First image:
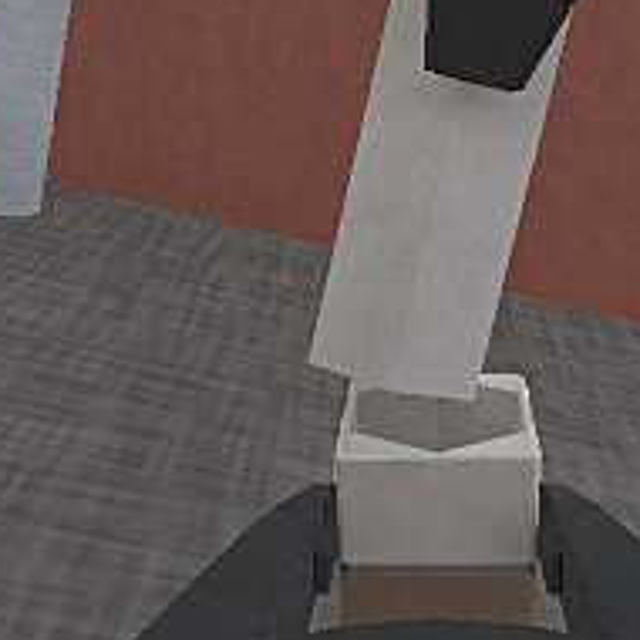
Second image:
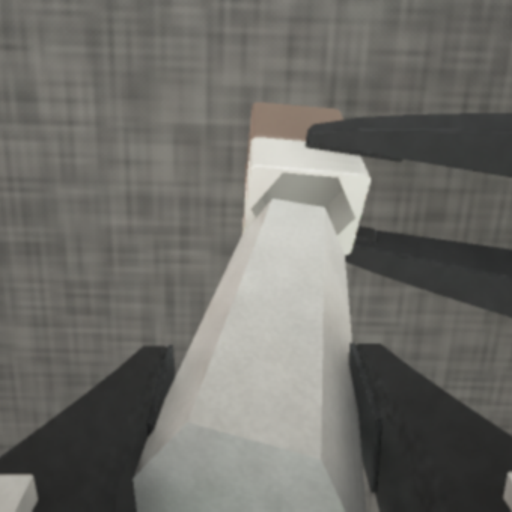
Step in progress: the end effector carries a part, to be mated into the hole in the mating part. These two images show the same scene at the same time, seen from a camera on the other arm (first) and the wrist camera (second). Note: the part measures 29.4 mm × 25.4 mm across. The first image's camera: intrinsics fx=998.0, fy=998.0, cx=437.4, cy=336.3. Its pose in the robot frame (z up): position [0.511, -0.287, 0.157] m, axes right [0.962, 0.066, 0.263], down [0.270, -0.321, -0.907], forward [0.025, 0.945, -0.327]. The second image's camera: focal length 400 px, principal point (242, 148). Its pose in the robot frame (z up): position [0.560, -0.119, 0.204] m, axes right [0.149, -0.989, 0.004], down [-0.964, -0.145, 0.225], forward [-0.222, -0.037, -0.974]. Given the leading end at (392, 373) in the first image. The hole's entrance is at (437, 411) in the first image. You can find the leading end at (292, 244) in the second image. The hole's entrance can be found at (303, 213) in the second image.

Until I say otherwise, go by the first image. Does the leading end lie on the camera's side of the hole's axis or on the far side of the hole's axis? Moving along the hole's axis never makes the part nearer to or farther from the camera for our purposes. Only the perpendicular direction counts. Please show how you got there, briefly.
The first image: leading end at (392, 373), hole at (437, 411)
The second image: leading end at (292, 244), hole at (303, 213)
Let g be the gap along the axis, d the offset away from the first image's camera, and s the offset to the right in the first image
s ≈ -7.1 mm
In the first image it looks 5.9 mm out along the axis: 0.92 g + 0.39 d + 0.01 s = 5.9
In the second image it looks -4.4 mm across the axis (right is positive): -0.97 d + 0.25 s = -4.4
Solving: g = 5.3 mm, d = 2.7 mm
So: Far side
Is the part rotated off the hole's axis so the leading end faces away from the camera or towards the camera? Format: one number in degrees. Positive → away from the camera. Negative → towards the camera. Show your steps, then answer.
If it were straight, the part would be seen about 69° from end-on
It's seen about 80° from end-on
Its rear end leans 80 - 69 = 11° away from the camera, so its leading end points towards the camera
So: -11
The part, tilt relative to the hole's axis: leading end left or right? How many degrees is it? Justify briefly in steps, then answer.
Leading end at (392, 373)
30 mm back along its center line: (436, 186)
If it were straight, that would be at (389, 183)
The difference has a component of 47.8 px right
At about 6.64 px/mm, that's 47.8 / 6.64 = 7.2 mm
Its rear end leans asin(7.2 / 30) = 14° that way, so its leading end points left
So: Left, 14 degrees
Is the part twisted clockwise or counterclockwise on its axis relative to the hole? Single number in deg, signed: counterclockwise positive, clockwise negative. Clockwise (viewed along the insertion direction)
0
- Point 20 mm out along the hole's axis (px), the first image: (437, 288)
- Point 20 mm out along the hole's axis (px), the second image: (311, 263)
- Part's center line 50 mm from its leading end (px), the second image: (267, 379)
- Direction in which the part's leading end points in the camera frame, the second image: [0.20, -0.23, 0.95]
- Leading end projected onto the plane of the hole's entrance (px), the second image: (291, 232)
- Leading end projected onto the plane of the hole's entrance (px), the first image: (392, 404)
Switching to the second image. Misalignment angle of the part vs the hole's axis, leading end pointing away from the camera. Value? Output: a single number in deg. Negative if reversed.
16
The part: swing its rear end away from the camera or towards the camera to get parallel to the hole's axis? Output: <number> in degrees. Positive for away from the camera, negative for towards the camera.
16
